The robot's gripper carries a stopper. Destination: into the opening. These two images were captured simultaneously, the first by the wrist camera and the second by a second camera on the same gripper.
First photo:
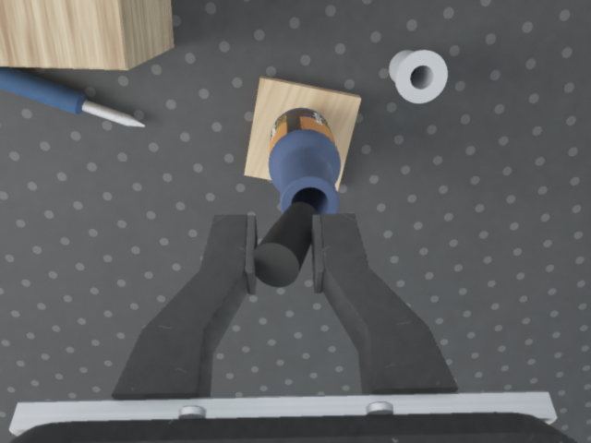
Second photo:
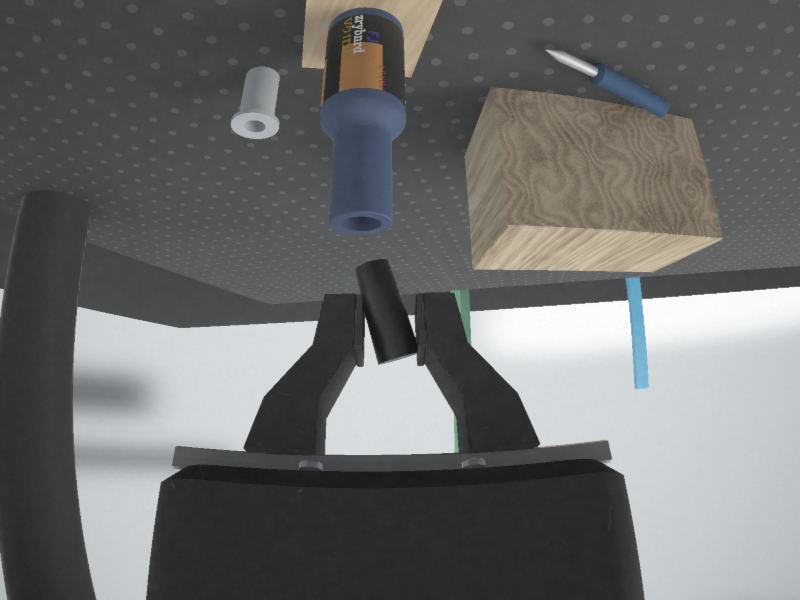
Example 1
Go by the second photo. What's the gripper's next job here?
Tilt the stopper's tail end 16 degrees to the left, pivoting on its tip. Move the stopper 3.2 mm to the left and 1.0 mm nearer to the camera. Then push it straight in.

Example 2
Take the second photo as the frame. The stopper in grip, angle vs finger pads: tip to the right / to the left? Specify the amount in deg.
Left, 16 degrees
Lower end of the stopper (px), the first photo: [301, 218]
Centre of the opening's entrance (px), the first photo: [309, 204]
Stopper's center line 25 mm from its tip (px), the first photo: [278, 259]
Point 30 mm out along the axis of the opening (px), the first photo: [316, 250]
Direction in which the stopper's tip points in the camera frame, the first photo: [0.24, -0.42, 0.88]
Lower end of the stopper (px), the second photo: [371, 265]
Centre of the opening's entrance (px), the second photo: [361, 224]
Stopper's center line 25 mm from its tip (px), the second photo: [396, 348]
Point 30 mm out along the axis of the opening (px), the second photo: [360, 324]
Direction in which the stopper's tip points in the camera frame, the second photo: [-0.29, -0.94, 0.18]
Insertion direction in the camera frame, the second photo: [-0.02, -0.98, 0.19]
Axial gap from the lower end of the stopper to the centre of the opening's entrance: 12.5 mm
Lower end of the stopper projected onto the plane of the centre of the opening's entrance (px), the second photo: [371, 225]
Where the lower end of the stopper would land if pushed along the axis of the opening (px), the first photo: [300, 201]
